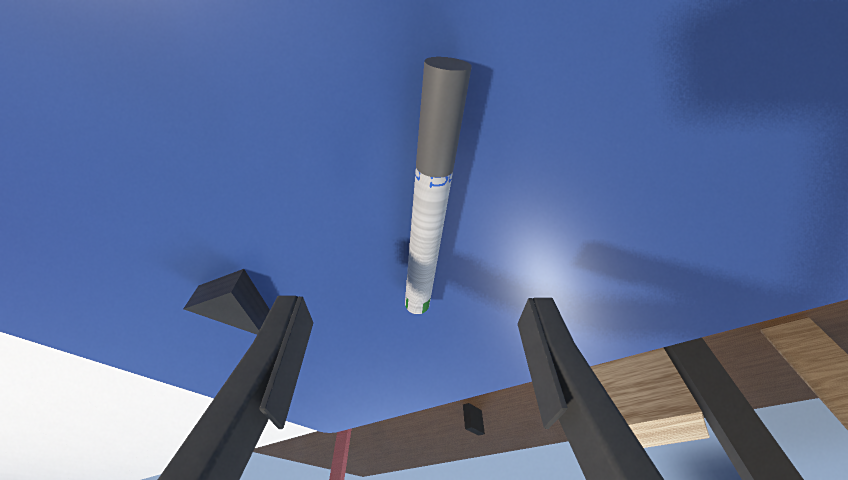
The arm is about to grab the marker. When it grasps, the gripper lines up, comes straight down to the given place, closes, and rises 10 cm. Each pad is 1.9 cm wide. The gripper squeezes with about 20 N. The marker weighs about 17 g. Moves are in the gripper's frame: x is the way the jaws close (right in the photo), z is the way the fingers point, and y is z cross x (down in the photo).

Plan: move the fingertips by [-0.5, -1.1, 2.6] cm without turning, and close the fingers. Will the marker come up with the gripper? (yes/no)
no

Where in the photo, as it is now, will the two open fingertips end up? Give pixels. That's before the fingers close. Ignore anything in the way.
[306, 246] and [502, 248]

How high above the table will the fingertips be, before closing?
2.7 cm
